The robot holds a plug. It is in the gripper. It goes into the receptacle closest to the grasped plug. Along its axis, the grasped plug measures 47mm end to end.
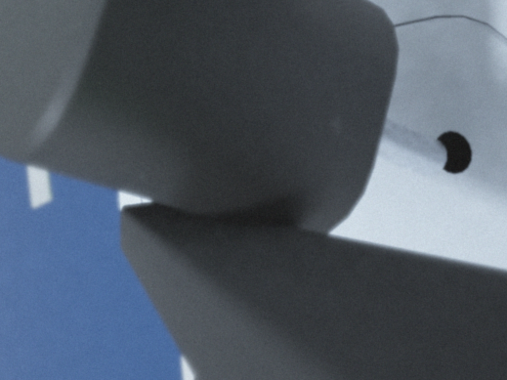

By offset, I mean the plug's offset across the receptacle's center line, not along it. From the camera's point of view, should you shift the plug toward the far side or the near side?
The near side
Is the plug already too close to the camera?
No
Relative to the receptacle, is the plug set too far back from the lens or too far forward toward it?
Too far back from the lens, 1 mm.
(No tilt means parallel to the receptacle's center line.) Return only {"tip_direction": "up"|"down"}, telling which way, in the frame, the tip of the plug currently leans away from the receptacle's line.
{"tip_direction": "down"}
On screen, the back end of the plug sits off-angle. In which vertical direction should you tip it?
Down
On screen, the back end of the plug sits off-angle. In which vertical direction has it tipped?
Up
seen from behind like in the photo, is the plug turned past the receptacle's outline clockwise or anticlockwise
clockwise
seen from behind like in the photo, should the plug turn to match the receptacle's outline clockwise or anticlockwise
anticlockwise
